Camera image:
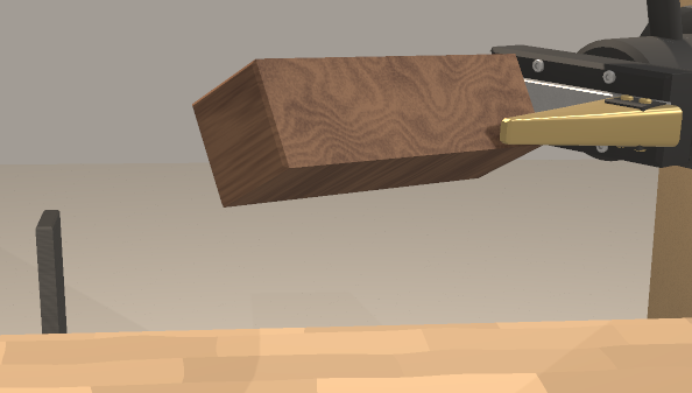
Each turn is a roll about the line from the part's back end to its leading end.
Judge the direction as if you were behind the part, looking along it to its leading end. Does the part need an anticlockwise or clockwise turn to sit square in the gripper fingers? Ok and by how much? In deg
Anticlockwise, 31 degrees
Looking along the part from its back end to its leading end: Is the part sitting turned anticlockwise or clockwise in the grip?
Clockwise
